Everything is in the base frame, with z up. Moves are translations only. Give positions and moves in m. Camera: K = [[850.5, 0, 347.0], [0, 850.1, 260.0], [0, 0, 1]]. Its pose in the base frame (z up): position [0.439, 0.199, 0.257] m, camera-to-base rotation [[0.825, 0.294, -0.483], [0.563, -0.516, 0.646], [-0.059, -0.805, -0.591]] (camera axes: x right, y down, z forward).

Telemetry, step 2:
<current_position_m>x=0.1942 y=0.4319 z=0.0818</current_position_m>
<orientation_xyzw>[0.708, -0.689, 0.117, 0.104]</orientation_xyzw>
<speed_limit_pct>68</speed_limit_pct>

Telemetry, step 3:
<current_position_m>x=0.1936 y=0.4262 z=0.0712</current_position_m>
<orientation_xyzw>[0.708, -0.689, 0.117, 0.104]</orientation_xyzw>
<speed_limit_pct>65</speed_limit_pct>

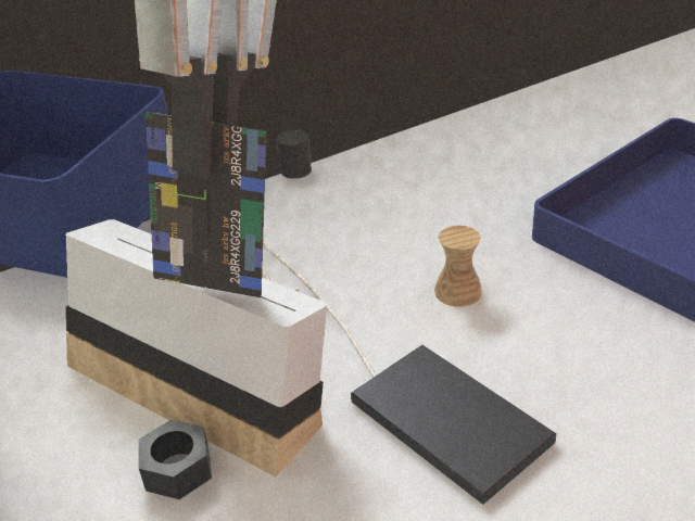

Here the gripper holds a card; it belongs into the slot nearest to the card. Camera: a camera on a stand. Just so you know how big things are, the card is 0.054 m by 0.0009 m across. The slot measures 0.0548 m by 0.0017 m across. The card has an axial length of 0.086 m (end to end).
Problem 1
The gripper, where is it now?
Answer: x=0.1936 y=0.4262 z=0.0712
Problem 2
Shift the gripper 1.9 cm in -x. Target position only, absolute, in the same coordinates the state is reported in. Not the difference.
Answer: x=0.1746 y=0.4262 z=0.0712
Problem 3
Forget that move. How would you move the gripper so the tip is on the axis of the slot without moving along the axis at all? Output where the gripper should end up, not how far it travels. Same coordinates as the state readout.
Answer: x=0.2106 y=0.4382 z=0.0679
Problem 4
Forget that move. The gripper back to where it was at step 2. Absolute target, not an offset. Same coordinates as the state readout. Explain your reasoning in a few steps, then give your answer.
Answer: Now at x=0.1936 y=0.4262 z=0.0712
Move by x=0.0006 y=0.0057 z=0.0106
x: 0.1936 + 0.0006 = 0.1942
y: 0.4262 + 0.0057 = 0.4319
z: 0.0712 + 0.0106 = 0.0818
=> x=0.1942 y=0.4319 z=0.0818
